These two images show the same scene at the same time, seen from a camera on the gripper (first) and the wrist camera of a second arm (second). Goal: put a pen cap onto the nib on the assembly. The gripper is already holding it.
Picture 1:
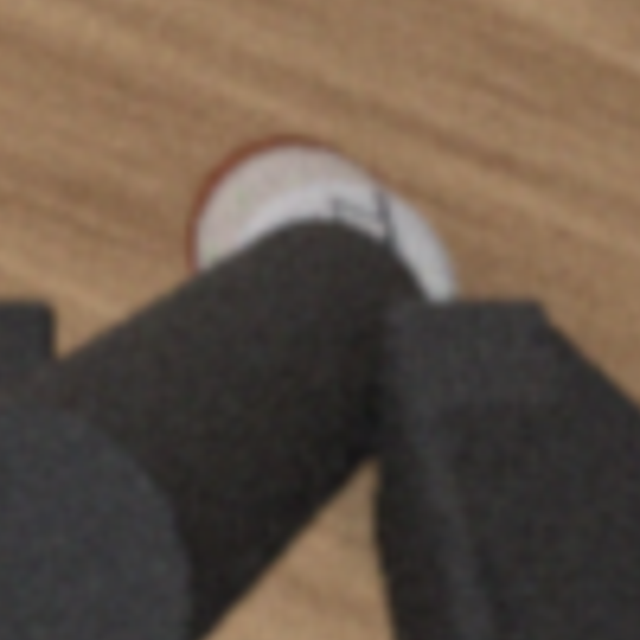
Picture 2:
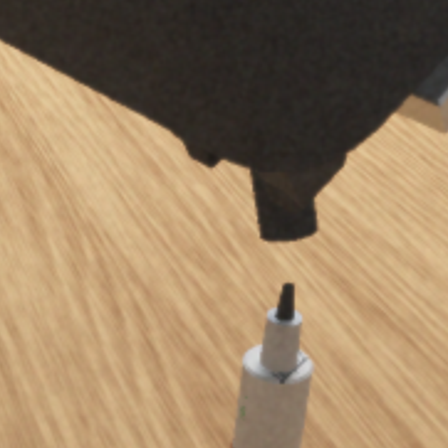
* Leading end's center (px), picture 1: [327, 331]
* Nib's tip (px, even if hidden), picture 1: [380, 356]
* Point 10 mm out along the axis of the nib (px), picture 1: [407, 391]
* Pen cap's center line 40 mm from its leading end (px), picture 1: [92, 525]
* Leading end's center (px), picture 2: [289, 234]
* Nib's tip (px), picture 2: [288, 285]
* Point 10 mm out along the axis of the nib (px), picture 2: [295, 238]
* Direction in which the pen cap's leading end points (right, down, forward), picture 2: [0.14, 0.95, 0.28]
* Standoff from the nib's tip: 8.6 mm
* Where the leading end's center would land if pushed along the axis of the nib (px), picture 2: [284, 273]
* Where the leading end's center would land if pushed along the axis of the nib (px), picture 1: [308, 304]
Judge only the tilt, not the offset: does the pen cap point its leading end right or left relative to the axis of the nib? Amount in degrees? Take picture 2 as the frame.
Right, 15 degrees
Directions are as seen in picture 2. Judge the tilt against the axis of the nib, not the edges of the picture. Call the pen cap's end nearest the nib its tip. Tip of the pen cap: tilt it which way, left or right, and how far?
15° to the left
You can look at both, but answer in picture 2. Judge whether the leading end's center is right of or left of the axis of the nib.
Left
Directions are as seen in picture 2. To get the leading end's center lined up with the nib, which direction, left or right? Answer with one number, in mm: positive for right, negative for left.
1.2
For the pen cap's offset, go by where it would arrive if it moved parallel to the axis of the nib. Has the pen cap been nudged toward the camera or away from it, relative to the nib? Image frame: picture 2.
Away from it
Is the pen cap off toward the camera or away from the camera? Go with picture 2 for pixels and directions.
away from the camera
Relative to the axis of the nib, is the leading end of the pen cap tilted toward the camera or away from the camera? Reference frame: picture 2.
Toward
